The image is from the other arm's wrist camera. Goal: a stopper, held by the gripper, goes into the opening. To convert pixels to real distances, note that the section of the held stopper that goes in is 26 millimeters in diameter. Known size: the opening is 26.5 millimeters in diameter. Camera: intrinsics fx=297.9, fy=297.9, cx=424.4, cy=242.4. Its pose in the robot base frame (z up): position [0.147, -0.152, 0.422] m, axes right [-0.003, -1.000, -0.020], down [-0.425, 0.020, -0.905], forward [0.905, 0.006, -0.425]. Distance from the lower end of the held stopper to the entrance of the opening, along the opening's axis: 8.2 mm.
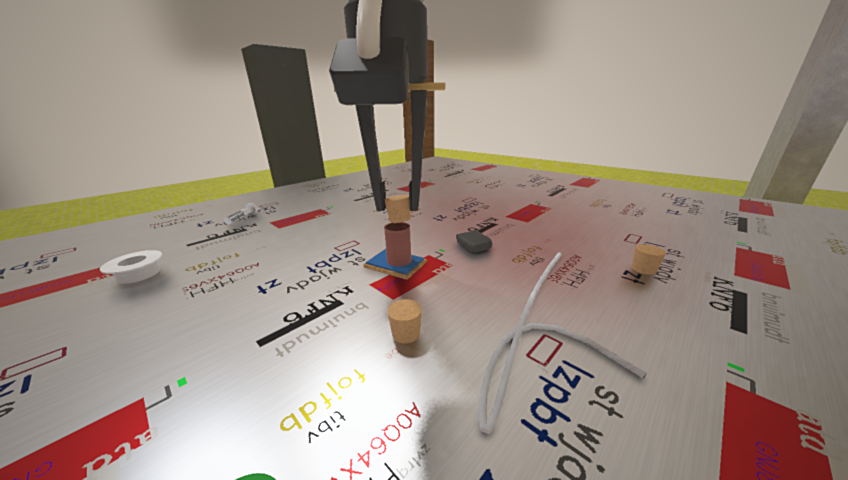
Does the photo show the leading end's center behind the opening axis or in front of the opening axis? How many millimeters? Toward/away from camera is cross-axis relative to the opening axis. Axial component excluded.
Can't tell exactly from this view: probably between 5.0 mm in front and 8.0 mm behind. A closer look or another angle would help.
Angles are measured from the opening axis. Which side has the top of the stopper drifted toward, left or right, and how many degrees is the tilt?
Left, 5°
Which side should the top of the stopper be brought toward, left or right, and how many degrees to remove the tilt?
Right, 5°
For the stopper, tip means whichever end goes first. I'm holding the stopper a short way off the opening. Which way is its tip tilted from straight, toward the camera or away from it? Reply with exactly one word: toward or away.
toward
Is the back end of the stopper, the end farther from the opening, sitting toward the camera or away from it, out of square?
Away from it
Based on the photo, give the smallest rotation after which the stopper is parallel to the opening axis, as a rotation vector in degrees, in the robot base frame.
[6, -6, 0]
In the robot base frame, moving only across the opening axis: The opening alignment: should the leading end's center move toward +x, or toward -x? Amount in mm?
Hard to tell from this view: somewhere between 8.0 mm -x and 5.0 mm +x. I'd look again from closer, or from another side.
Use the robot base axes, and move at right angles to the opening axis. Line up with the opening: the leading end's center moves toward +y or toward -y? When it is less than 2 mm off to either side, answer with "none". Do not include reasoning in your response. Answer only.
+y
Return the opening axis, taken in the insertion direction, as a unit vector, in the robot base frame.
[0.00, 0.00, -1.00]
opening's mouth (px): (397, 226)
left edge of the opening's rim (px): (385, 226)
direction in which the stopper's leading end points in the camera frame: [0.13, 0.94, 0.32]
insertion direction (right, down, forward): [0.02, 0.91, 0.42]
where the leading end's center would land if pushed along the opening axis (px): (400, 226)
